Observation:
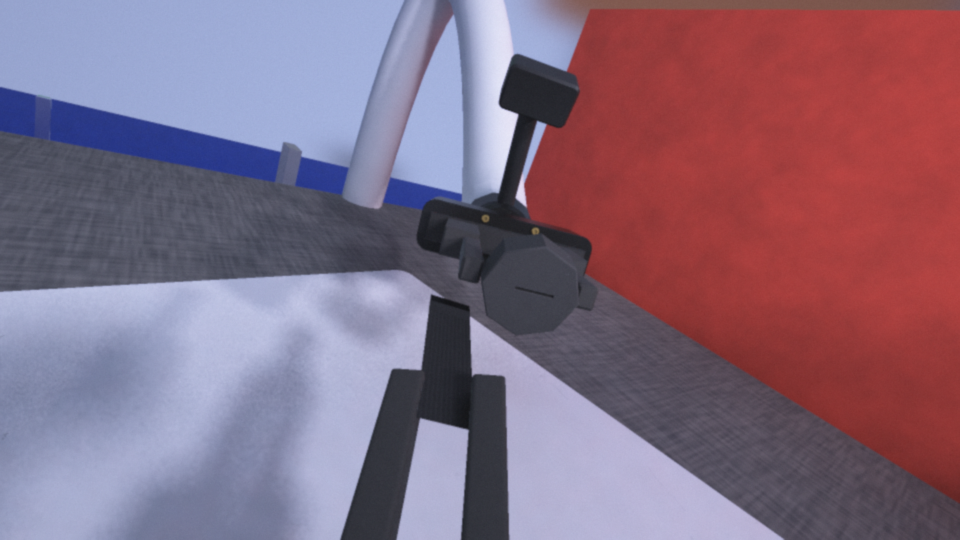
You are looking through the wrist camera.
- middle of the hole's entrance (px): [534, 292]
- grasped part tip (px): [450, 300]
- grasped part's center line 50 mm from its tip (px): [446, 401]
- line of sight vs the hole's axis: 26.9 deg
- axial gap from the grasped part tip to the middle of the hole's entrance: 0.0114 m
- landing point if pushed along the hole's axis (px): [452, 287]
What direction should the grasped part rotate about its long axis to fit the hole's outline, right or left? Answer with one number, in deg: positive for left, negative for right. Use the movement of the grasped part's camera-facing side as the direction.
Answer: 6.8
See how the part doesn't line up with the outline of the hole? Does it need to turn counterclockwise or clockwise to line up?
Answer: counterclockwise
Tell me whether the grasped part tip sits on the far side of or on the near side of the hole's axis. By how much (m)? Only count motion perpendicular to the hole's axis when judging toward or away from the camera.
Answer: near side, 0.0033 m
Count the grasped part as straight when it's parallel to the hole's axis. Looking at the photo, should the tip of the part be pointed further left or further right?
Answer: It should be pointed further right.
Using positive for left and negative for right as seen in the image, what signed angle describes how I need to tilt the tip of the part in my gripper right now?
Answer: -3.2°
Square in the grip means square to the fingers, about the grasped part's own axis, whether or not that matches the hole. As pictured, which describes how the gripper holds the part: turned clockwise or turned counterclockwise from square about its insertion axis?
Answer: It's held turned clockwise from square.
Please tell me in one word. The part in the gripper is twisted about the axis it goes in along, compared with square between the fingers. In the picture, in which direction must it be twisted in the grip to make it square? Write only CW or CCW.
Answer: CCW
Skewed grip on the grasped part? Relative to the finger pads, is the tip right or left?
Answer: left
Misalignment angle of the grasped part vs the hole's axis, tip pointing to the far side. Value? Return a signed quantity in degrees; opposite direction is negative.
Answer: -4.3
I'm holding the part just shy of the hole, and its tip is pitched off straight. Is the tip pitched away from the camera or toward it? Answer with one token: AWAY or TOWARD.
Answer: TOWARD
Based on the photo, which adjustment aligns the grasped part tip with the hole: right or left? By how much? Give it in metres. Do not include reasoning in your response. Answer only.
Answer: right, 0.0319 m
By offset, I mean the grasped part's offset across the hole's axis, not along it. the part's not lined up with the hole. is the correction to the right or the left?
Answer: to the right
